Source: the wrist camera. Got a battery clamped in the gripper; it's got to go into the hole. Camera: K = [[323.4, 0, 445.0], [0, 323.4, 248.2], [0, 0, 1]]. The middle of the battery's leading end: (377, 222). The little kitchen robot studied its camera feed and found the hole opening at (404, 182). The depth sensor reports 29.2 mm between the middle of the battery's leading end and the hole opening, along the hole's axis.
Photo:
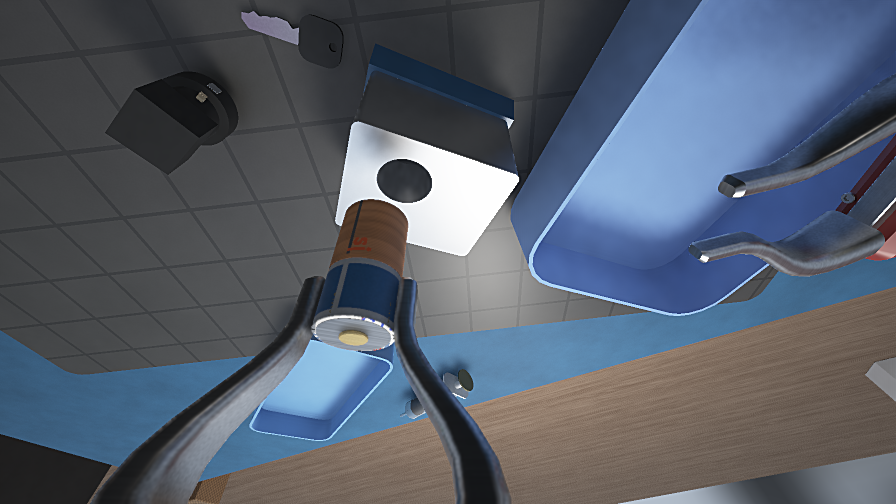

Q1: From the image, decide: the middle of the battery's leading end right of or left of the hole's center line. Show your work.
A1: Tip at (377, 222), hole at (404, 182)
Gap along the axis ≈ 29.2 mm
Pushed straight in, it lands at (386, 177)
Its miss has a component of 19.2 px left
Scale that way ≈ 2.14 px/mm
Offset = 19.2 / 2.14 = 9.0 mm
Final answer: Left
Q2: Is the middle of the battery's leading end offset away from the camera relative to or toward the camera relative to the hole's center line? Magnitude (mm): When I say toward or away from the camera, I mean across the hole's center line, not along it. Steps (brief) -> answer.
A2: Tip at (377, 222), hole at (404, 182)
Gap along the axis ≈ 29.2 mm
Pushed straight in, it lands at (386, 177)
Its miss has a component of 1.1 px toward the camera
Scale that way ≈ 1.65 px/mm
Offset = 1.1 / 1.65 = 0.7 mm
Final answer: 0.7 mm toward
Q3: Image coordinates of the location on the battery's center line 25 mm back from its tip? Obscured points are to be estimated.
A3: (367, 271)
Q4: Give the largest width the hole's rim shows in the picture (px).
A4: 56
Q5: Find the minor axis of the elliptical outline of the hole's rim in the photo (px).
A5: 44
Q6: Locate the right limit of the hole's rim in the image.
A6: (431, 188)
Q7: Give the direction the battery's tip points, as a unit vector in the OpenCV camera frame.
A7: [0.01, -0.77, 0.64]
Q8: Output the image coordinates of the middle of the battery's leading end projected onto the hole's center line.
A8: (398, 226)
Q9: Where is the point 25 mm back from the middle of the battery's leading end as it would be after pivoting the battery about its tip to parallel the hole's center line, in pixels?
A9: (367, 271)
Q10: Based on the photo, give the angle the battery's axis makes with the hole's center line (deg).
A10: 0
